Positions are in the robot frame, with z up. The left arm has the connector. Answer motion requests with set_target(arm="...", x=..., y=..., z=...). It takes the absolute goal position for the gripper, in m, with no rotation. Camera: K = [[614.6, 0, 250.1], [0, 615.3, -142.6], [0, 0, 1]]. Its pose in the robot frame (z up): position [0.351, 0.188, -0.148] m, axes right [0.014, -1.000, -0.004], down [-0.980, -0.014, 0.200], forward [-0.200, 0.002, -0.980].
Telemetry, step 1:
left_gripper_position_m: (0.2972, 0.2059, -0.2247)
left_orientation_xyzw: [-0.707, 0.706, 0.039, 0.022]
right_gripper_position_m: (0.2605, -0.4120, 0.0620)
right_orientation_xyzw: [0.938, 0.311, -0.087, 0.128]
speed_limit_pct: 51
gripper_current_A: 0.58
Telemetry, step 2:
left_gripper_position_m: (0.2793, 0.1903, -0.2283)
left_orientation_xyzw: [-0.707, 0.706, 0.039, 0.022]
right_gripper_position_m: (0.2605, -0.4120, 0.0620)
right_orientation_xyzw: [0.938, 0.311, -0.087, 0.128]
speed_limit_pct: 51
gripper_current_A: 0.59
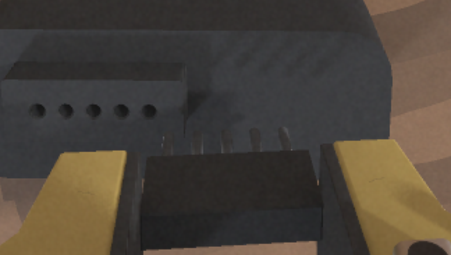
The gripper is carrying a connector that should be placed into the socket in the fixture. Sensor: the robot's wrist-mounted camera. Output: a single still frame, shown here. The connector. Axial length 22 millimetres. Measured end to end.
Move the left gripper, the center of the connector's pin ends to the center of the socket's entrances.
set_target(arm="left", x=0.2818, y=0.2146, z=-0.2306)
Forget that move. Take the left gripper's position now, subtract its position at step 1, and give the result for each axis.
(-0.0179, -0.0156, -0.0036)
